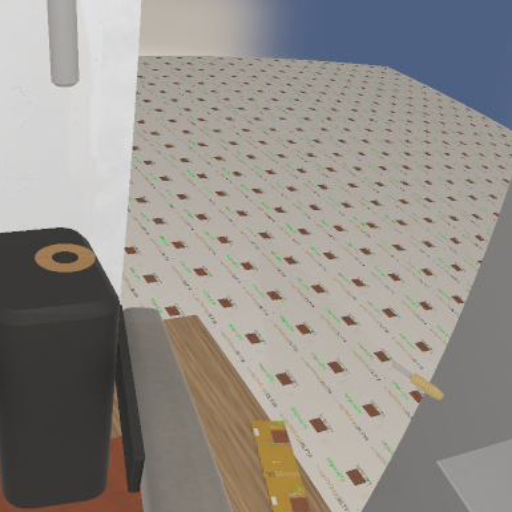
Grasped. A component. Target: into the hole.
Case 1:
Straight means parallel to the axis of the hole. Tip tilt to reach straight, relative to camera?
4° toward the camera.

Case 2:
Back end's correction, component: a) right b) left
a
